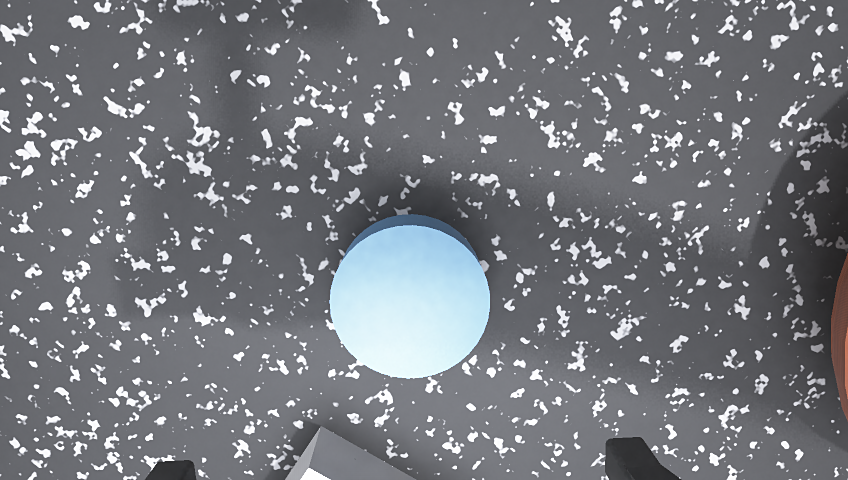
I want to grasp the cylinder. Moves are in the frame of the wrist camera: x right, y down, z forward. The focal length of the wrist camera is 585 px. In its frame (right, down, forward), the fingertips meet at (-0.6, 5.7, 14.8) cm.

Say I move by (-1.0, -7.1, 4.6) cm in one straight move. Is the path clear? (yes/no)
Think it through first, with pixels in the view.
Path of the gripper's tip: (401, 466) to (376, 196)
Height above the table: 9.7 cm to 3.7 cm
Nothing is in the way.
Answer: yes

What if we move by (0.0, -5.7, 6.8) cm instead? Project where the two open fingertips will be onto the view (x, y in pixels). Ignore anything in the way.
(268, 247) and (547, 233)

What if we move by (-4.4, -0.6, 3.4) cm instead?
(99, 412) and (430, 395)
